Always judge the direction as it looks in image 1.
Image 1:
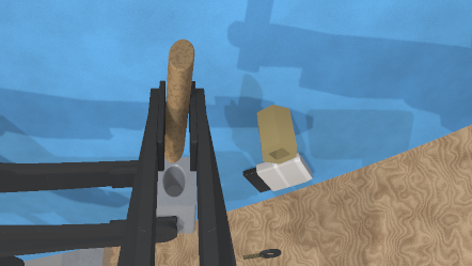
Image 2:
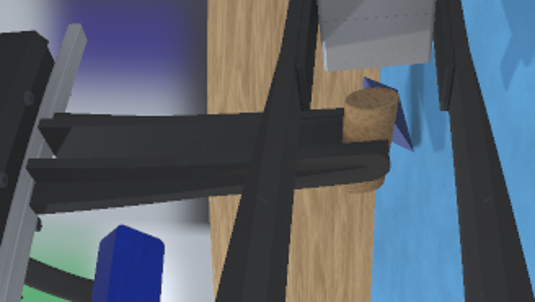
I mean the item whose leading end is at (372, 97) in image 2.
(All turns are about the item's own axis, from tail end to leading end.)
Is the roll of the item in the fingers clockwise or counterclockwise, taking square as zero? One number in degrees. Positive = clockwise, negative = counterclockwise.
7

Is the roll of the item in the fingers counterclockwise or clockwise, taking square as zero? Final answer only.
Clockwise
